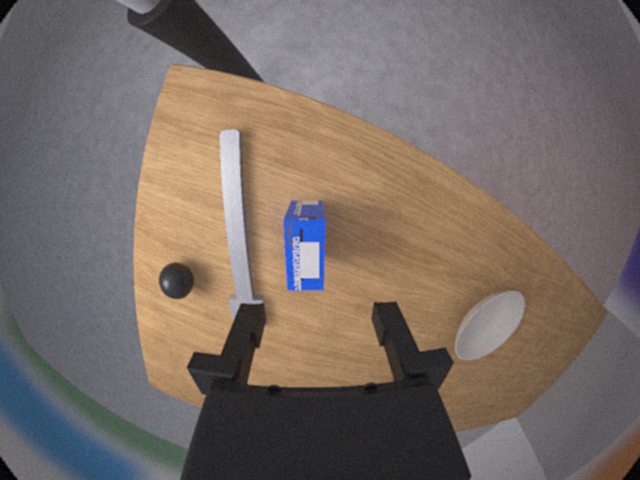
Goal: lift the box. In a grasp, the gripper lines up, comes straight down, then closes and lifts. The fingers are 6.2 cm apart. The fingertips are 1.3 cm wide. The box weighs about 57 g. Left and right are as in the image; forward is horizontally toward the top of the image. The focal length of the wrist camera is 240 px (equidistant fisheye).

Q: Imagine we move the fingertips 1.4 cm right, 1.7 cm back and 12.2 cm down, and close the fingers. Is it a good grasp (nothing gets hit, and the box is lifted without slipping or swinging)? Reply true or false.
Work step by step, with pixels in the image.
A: Open fingertips: [300, 250] and [358, 250]
Their height above the table: 5.6 cm
Way in: a finger hits the box at [297, 255].
Answer: false
